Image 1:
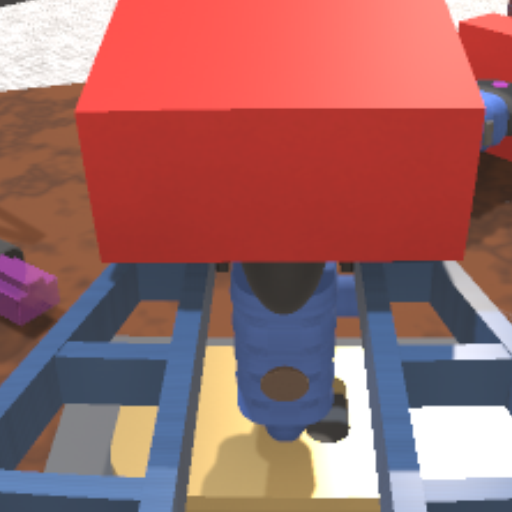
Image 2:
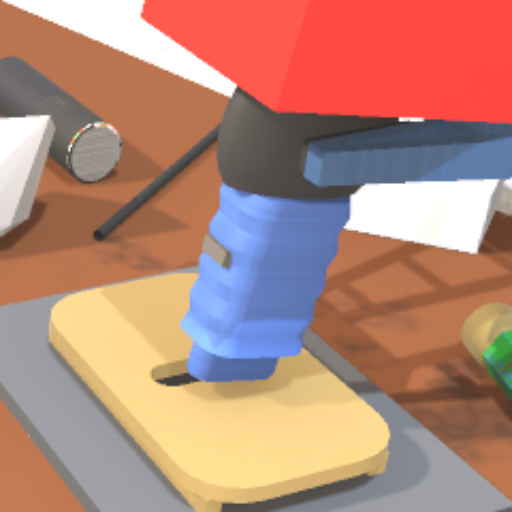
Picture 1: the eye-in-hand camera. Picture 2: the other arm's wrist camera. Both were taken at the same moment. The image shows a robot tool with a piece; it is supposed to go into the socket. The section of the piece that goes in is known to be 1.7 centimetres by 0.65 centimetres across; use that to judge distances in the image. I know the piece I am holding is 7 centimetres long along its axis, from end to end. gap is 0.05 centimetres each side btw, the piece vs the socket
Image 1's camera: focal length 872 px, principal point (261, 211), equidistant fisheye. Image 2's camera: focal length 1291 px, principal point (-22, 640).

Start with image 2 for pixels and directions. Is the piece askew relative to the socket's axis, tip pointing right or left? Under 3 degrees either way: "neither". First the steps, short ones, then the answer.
Tip at (229, 372)
50 mm back along its center line: (327, 74)
If it were straight, that would be at (271, 75)
The difference has a component of 55.9 px right
At about 6.87 px/mm, that's 55.9 / 6.87 = 8.1 mm
Its tail end leans asin(8.1 / 50) = 9° that way, so its tip points left
Final answer: left
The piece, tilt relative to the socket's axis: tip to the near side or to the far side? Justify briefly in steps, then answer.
If it were straight, the piece would be seen about 59° from end-on
It's seen about 65° from end-on
Its tail end leans 65 - 59 = 6° to the far side, so its tip points to the near side
Final answer: near side
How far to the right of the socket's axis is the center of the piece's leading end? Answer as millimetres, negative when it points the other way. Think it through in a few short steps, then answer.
Tip at (229, 372), socket at (197, 368)
Gap along the axis ≈ 2.7 mm
Pushed straight in, it lands at (227, 385)
Its miss has a component of 31.8 px right
Scale that way ≈ 5.73 px/mm
Offset = 31.8 / 5.73 = 5.5 mm
Final answer: 5.5
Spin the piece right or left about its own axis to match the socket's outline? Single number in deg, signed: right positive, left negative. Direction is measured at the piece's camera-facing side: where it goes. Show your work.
Across its tip, its midline runs from (190, 373) to (267, 370)
Matched to the socket, that would run from (190, 373) to (267, 370)
So it's rolled about 0°
Final answer: 0
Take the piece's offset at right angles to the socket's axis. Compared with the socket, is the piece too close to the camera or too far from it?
Too close
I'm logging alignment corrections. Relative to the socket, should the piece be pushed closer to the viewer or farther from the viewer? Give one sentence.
It should be pushed farther from the viewer.
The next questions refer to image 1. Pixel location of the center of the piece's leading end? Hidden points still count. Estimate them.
(285, 403)
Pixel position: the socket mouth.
(326, 407)
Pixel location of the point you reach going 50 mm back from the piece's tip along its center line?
(282, 150)
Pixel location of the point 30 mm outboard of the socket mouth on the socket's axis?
(332, 253)
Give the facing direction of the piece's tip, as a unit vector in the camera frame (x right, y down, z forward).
[0.03, 0.79, 0.62]
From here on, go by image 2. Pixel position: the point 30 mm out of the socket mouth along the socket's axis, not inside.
(217, 207)
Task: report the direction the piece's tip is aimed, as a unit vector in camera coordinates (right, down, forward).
[-0.17, 0.76, 0.63]
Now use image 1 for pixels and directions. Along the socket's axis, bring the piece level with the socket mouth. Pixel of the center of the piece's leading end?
(285, 415)
